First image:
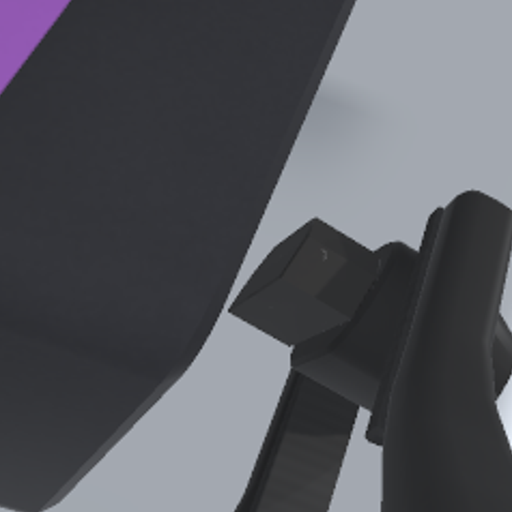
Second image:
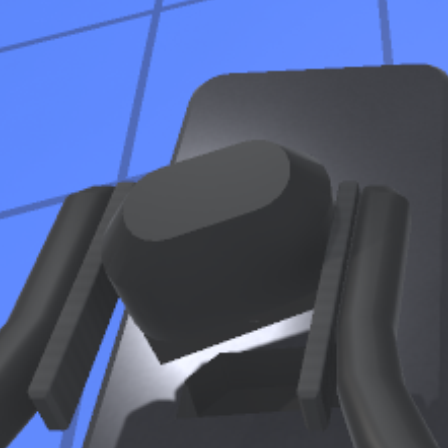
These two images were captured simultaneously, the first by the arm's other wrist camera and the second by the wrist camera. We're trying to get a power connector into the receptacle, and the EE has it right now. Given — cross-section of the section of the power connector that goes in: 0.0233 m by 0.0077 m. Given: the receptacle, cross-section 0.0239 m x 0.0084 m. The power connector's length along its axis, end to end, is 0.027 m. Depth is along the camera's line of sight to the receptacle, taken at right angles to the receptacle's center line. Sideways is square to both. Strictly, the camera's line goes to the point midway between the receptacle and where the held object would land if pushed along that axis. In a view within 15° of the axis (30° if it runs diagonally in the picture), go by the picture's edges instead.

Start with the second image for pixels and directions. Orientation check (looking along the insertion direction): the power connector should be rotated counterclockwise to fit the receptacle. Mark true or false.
False
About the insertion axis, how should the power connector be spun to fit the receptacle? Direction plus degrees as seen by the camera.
CW 18°
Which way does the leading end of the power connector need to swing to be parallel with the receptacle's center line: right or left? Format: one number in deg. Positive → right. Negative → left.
-3
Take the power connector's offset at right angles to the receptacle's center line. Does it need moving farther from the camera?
No.
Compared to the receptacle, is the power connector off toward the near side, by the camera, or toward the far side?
Toward the far side, 7.6 mm.
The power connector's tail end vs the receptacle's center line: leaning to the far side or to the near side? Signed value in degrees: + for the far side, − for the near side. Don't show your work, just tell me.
-8
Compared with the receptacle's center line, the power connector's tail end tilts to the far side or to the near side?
near side
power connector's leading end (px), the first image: [272, 262]
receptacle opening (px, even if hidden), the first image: [177, 311]
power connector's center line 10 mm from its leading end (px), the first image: [351, 309]
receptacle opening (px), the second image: [280, 379]
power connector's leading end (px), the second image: [252, 302]
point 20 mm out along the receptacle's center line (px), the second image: [255, 279]
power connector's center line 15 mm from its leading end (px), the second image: [229, 243]
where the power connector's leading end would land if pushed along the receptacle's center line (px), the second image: [260, 332]
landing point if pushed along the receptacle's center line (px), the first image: [216, 239]
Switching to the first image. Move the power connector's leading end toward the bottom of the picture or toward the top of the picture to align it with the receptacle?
down
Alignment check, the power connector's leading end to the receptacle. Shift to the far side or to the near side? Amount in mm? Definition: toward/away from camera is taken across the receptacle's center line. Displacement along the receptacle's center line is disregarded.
near side, 0.2 mm
